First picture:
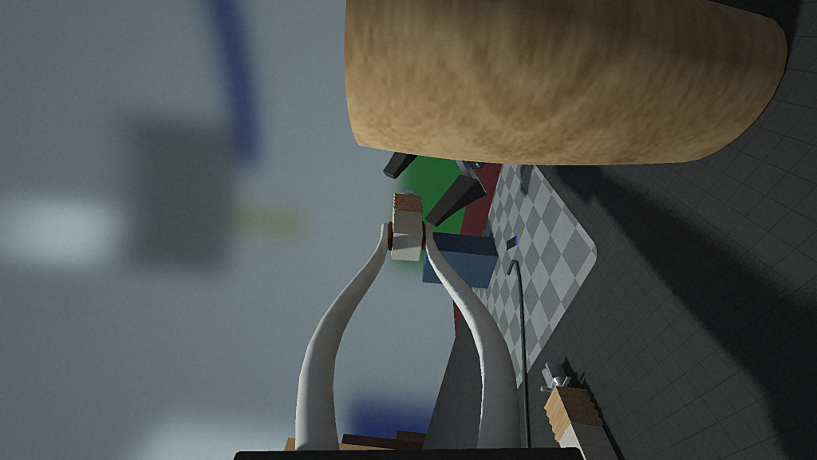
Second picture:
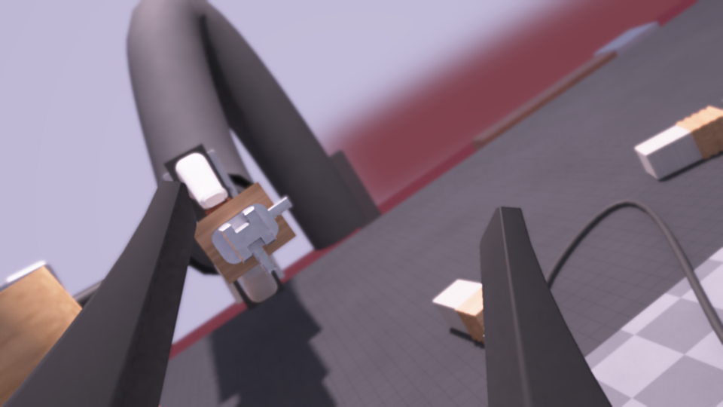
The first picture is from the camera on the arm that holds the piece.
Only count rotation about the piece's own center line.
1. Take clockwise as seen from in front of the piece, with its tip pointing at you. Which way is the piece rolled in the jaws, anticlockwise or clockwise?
anticlockwise
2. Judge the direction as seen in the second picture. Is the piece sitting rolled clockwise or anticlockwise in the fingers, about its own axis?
anticlockwise
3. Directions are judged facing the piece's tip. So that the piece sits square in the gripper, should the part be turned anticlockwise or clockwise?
clockwise
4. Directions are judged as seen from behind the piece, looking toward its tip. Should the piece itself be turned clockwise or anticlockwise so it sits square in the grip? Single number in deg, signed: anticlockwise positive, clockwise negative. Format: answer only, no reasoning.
+6.0
